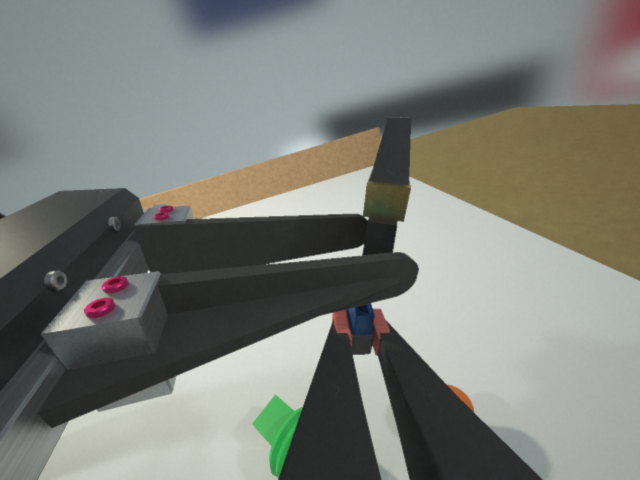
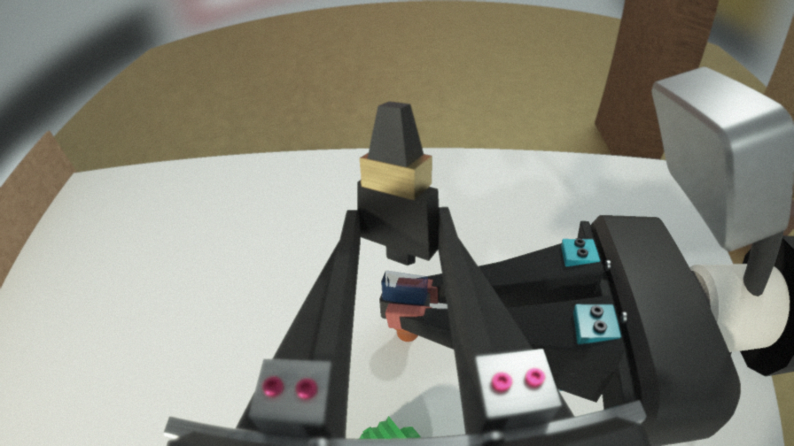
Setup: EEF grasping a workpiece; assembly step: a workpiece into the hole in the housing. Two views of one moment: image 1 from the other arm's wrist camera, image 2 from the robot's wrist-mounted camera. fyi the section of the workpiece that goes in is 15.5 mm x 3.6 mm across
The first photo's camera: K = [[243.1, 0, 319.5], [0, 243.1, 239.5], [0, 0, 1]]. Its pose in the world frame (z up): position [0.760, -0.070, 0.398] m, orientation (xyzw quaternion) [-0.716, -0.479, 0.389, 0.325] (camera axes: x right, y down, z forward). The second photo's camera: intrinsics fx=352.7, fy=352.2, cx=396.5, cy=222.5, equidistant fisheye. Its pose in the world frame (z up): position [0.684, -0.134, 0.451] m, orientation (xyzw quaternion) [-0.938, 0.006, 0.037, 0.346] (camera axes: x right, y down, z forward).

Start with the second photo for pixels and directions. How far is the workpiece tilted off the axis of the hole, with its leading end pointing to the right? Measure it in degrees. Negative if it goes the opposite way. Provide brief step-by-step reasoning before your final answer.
Leading end at (398, 260)
50 mm back along its center line: (395, 158)
If it were straight, that would be at (395, 158)
The difference has a component of 0.0 px to the left
At about 2.63 px/mm, that's 0.0 / 2.63 = 0.0 mm
Its back end leans asin(0.0 / 50) = 0° that way
=> 0

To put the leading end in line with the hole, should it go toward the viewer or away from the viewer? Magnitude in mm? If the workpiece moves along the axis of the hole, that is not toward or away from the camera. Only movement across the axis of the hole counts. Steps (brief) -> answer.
The second photo: leading end at (398, 260), hole at (404, 279)
The first photo: leading end at (371, 283), hole at (361, 300)
Let g be the gap along the axis, d the offset away from the second photo's camera, and s the offset to the right in the second photo
s ≈ -2.4 mm
In the second photo it looks 8.7 mm out along the axis: 0.73 g + 0.68 d + 0.01 s = 8.7
In the first photo it looks 3.4 mm across the axis (right is positive): 0.86 d + 0.5 s = 3.4
Solving: g = 7.0 mm, d = 5.3 mm
=> Toward, 5.3 mm

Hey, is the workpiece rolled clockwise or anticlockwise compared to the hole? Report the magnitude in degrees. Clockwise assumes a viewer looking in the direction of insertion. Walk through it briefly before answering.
Across its leading end, its midline runs from (385, 255) to (412, 265)
Matched to the hole, that would run from (383, 258) to (414, 262)
So it's rolled about 17° clockwise
=> Clockwise, 17°
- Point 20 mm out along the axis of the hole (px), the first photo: (366, 265)
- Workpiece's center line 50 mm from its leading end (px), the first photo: (388, 179)
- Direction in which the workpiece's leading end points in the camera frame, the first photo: [-0.03, 0.88, 0.48]
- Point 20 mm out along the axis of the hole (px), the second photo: (404, 244)
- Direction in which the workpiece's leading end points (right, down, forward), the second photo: [0.03, 0.83, 0.55]
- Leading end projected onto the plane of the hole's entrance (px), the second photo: (399, 271)
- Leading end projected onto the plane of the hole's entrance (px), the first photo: (369, 295)

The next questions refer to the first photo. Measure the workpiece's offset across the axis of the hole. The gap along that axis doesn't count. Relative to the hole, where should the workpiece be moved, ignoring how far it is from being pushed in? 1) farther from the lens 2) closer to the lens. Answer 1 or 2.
2

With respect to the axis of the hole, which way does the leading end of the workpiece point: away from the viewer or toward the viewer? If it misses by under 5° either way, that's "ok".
ok
